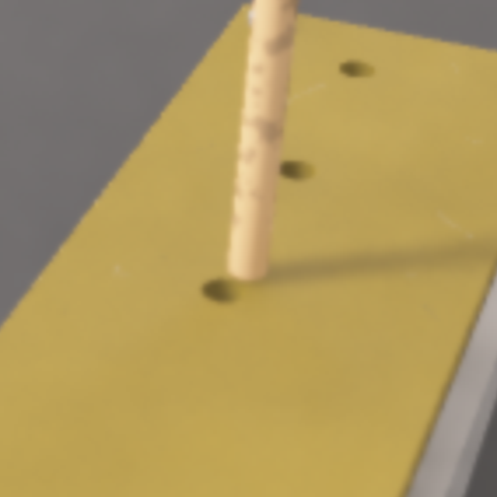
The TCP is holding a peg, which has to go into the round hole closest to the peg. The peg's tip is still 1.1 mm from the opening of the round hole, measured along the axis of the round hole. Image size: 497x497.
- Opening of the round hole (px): (223,290)
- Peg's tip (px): (248,268)
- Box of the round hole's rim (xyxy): [201, 278, 245, 302]
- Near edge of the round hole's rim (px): (222,302)
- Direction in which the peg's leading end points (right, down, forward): [-0.03, 0.71, 0.70]
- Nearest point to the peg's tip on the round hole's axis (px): (224,282)
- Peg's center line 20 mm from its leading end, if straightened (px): (264,116)
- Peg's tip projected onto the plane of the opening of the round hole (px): (247,276)
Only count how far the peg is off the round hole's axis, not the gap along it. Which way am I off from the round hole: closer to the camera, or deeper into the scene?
Deeper into the scene.
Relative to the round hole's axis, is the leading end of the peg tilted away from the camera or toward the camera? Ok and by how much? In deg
Away, 2 degrees
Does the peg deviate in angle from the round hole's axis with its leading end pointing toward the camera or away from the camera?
Away
